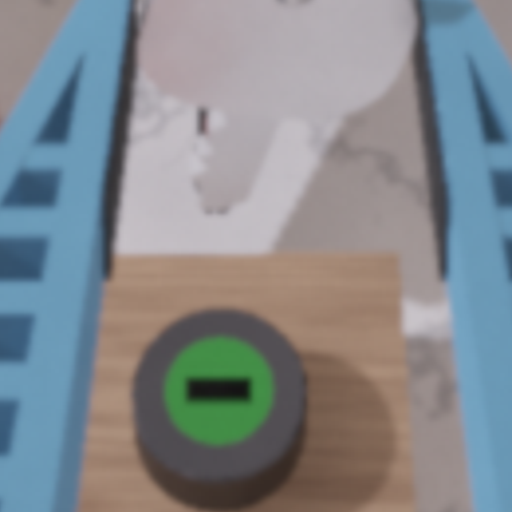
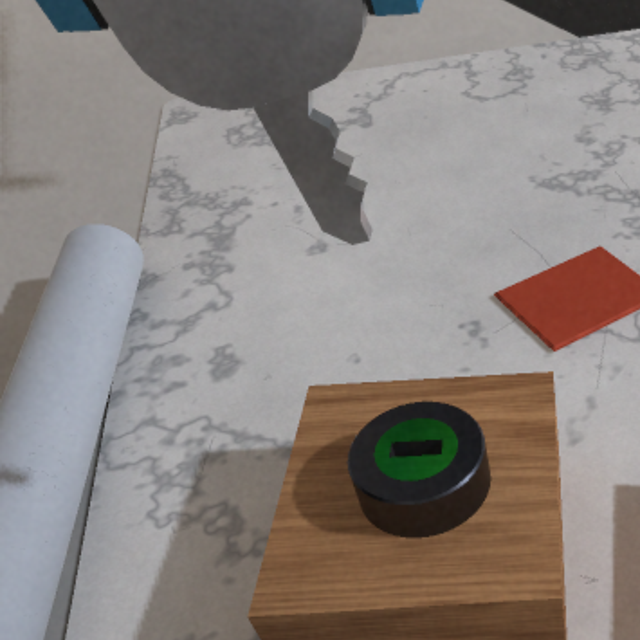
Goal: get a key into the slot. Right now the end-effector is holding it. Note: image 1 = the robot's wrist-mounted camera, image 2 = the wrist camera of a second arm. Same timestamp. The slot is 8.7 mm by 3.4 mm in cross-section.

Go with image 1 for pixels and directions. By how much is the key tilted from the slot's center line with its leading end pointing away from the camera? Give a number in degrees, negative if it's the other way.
+2

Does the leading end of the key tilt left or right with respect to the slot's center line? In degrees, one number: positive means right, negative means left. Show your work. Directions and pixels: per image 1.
Leading end at (208, 199)
30 mm back along its center line: (267, 48)
If it were straight, that would be at (201, 38)
The difference has a component of 64.9 px right
At about 9.67 px/mm, that's 64.9 / 9.67 = 6.7 mm
Its top leans asin(6.7 / 30) = 13° that way, so its leading end points left
Answer: -13

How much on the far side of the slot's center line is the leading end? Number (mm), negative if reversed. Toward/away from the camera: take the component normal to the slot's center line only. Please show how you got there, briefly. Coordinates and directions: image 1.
Image 1: leading end at (208, 199), slot at (219, 390)
Image 2: leading end at (362, 237), slot at (416, 448)
Let g be the gap along the axis, d the offset away from image 1's camera, and s the offset to the right in image 1
s ≈ -0.2 mm
In image 1 it looks 19.9 mm out along the axis: 0.44 g + 0.9 d = 19.9
In image 2 it looks 28.5 mm out along the axis: 0.68 g - 0.71 d + 0.15 s = 28.5
Solving: g = 43.1 mm, d = 1.1 mm
Answer: +1.1

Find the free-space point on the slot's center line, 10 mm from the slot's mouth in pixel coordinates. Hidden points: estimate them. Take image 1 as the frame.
(217, 351)

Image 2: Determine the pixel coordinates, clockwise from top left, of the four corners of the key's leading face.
(355, 234), (372, 229), (369, 240), (352, 245)

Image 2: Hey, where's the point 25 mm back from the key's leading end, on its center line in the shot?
(265, 53)

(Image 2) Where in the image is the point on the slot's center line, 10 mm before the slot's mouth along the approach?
(405, 406)

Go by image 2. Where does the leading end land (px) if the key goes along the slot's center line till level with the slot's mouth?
(417, 453)

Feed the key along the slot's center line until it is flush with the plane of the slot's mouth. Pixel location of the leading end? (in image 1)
(217, 381)

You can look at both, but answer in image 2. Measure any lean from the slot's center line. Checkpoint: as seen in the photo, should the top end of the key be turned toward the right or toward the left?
right

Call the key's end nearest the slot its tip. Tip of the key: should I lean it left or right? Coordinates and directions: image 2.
Left.
